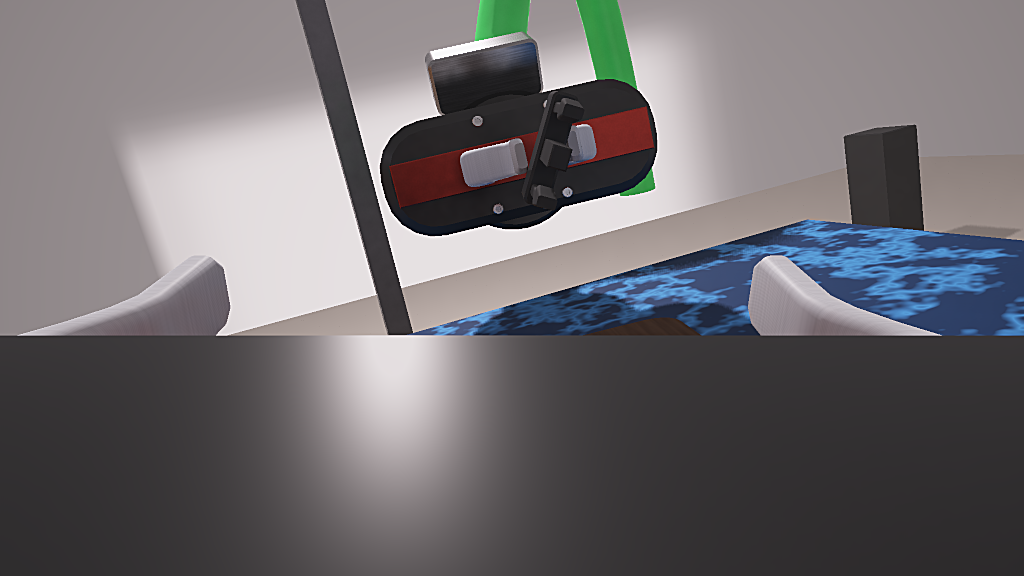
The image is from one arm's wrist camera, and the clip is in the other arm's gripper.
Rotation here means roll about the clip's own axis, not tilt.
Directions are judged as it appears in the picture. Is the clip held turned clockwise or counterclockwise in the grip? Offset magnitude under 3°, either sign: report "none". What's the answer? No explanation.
clockwise

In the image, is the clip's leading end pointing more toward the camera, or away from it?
toward

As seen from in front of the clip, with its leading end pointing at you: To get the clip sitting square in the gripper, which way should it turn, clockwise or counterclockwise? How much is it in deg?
counterclockwise, 28°

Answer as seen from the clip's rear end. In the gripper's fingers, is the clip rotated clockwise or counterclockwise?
counterclockwise
